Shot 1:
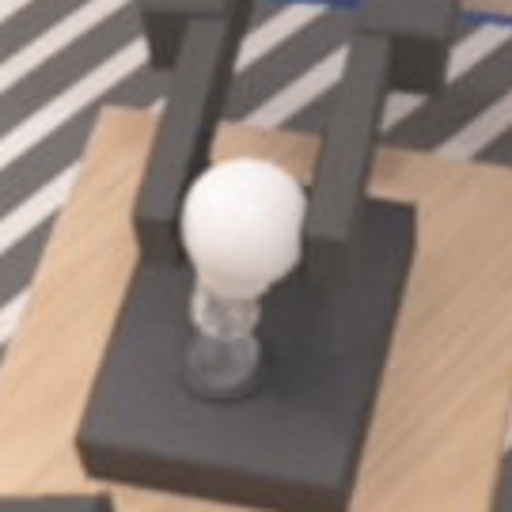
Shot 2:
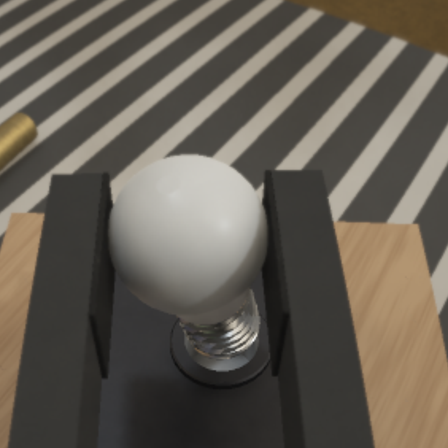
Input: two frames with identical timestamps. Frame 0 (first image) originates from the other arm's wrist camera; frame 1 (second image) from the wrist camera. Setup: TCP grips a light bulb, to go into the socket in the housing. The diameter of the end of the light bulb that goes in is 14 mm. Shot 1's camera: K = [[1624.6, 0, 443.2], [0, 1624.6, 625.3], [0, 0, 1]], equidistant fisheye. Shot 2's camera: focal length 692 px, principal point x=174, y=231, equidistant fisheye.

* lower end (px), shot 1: x=223, y=314
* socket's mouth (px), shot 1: x=223, y=356
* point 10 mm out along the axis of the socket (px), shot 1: x=219, y=329
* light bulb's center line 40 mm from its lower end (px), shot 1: x=255, y=186
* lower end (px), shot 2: x=223, y=327
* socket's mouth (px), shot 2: x=221, y=339
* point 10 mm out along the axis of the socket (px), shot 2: x=223, y=309
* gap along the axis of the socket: 0.0098 m
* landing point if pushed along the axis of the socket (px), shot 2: x=222, y=356
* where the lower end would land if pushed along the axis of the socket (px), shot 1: x=227, y=340
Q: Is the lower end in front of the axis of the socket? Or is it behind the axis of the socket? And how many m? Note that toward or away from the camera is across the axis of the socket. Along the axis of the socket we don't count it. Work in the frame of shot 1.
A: behind, 0.0037 m
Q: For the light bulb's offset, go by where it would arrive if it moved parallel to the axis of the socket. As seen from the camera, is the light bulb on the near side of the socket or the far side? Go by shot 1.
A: far
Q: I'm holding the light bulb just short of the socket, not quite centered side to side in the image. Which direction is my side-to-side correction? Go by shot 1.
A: Leftward.
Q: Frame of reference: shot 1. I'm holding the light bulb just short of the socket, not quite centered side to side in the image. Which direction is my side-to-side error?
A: Rightward.
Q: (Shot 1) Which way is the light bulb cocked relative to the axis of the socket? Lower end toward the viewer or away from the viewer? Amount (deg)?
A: toward, 1°
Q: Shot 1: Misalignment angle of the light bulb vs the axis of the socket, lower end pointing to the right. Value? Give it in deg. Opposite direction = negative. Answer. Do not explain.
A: -14
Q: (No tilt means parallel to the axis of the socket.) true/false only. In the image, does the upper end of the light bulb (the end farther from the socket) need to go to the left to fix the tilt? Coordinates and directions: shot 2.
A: false
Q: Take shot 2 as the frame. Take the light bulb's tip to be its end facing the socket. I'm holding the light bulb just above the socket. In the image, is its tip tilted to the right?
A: Yes
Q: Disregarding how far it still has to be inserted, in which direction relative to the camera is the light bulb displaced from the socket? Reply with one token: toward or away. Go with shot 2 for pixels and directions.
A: toward
